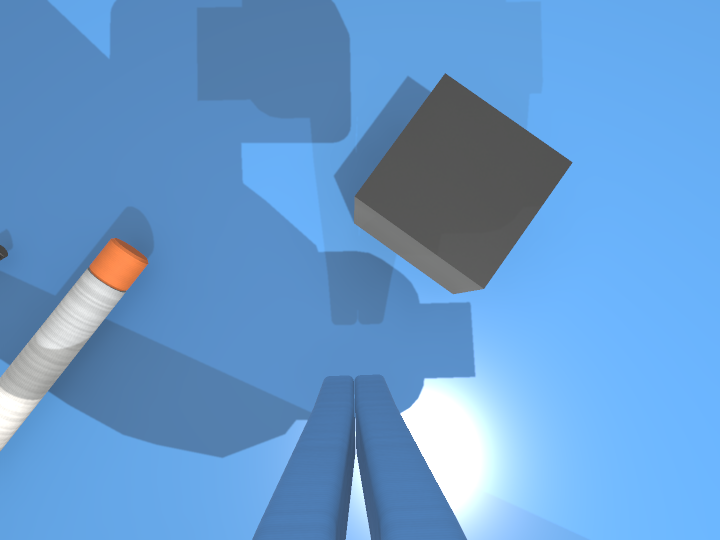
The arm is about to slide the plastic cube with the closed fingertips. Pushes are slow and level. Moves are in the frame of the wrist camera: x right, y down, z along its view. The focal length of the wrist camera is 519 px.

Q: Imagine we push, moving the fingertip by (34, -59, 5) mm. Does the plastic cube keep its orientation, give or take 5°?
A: No

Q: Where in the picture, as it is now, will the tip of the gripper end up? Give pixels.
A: (455, 223)

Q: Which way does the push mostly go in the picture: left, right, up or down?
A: up
